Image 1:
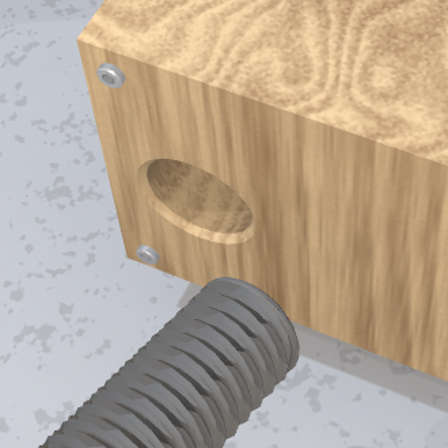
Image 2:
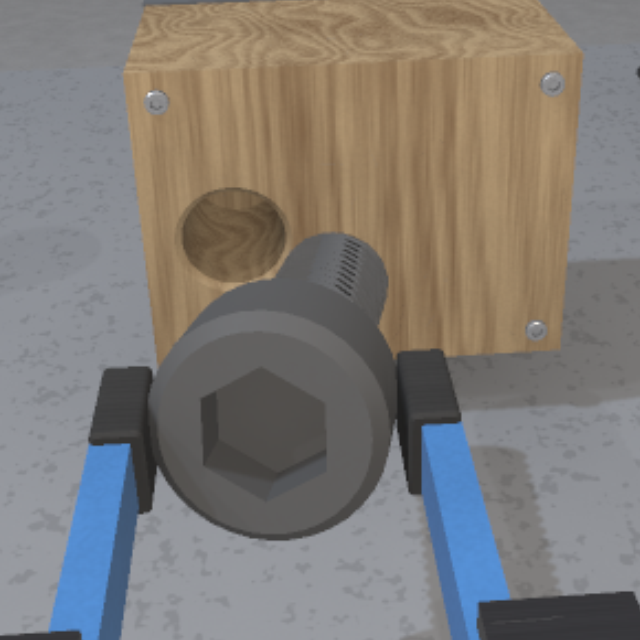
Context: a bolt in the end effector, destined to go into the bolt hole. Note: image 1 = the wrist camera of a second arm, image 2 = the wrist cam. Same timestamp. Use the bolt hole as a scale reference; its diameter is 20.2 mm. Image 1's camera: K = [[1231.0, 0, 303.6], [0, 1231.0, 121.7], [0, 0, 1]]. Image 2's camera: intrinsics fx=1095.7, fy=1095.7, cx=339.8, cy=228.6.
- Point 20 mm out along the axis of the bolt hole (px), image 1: (140, 296)
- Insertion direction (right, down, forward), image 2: [-0.07, -0.45, 0.89]
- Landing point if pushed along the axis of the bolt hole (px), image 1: (294, 241)
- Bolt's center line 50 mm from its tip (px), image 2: (286, 386)
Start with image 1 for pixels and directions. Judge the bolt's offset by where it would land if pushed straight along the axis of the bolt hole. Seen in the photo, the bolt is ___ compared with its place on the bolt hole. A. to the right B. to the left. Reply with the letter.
A
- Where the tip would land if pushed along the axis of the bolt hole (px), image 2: (329, 239)
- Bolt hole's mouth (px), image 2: (233, 240)
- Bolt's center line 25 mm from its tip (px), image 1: (153, 426)
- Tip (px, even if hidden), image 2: (335, 282)
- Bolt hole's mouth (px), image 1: (195, 202)
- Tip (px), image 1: (252, 324)
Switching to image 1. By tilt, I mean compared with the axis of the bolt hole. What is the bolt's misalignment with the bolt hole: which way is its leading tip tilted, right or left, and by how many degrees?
Right, 14 degrees
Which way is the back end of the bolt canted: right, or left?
It's canted left.
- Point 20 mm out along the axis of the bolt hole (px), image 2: (231, 292)
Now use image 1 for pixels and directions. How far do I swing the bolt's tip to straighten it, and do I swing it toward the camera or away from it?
10°, toward the camera
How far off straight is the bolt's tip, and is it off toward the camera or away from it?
10°, away from the camera
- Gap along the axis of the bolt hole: 16.9 mm
